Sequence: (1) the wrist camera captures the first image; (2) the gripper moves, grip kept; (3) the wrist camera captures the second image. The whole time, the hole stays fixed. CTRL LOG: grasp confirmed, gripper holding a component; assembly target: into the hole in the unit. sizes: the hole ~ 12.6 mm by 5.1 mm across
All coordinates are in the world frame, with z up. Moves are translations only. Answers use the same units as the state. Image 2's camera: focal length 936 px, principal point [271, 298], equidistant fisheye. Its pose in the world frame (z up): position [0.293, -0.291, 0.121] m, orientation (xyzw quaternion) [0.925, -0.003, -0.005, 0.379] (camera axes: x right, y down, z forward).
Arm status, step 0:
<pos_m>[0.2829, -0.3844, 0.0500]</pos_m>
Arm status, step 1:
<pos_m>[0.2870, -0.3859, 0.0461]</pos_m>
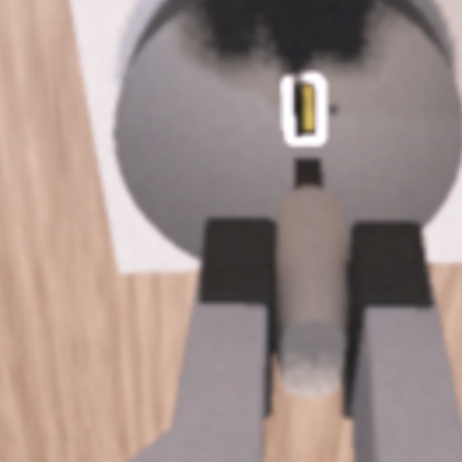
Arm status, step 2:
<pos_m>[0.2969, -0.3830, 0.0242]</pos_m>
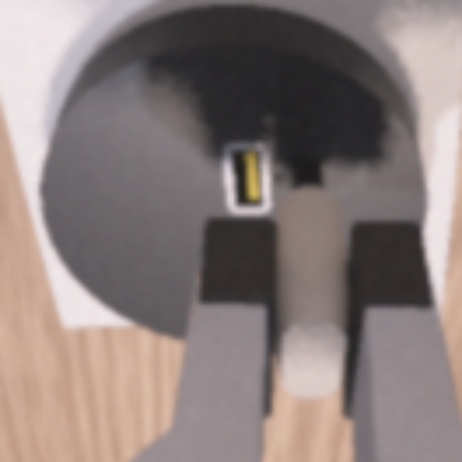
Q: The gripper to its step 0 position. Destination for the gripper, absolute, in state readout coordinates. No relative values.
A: [0.2829, -0.3844, 0.0500]
